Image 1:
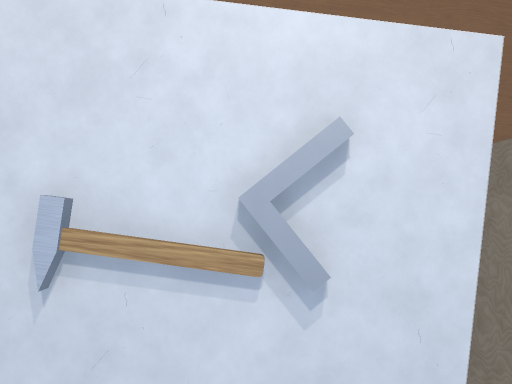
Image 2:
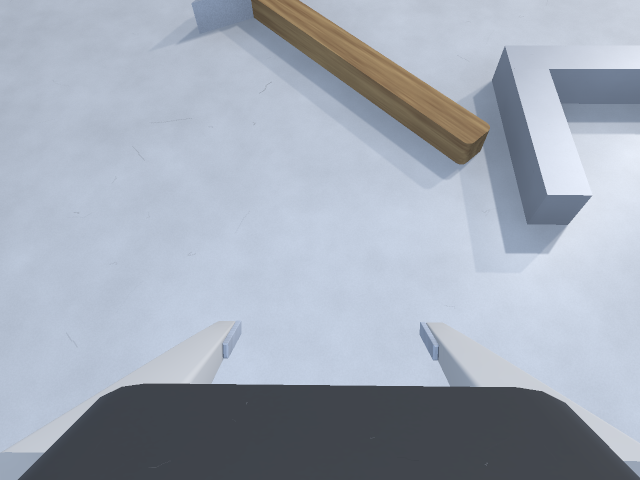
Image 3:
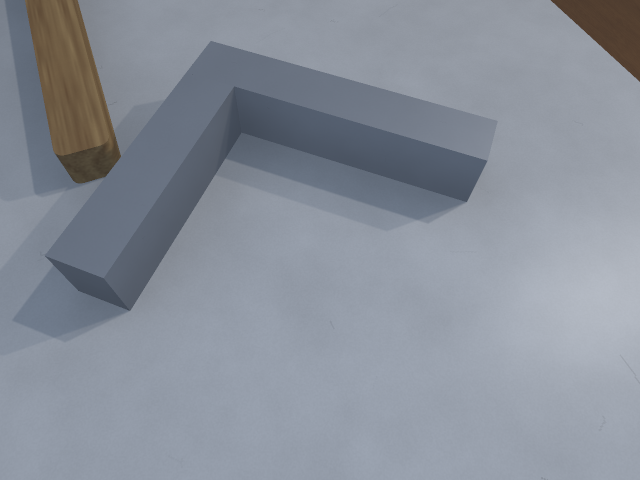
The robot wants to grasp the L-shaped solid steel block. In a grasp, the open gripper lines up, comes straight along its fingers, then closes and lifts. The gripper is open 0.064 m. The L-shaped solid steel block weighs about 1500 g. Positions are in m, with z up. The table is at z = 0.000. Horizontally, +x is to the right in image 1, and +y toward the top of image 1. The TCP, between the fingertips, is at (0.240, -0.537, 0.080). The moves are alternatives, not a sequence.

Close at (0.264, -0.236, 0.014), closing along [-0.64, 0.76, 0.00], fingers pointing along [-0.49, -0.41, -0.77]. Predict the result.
It swings in the fingers, since they grip too far from its center of mass.

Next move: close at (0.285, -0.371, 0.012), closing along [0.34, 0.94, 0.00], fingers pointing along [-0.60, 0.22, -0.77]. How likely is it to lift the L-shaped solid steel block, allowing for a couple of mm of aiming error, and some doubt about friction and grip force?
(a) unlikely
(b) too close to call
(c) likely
a

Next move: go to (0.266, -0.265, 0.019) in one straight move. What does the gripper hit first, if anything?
The L-shaped solid steel block
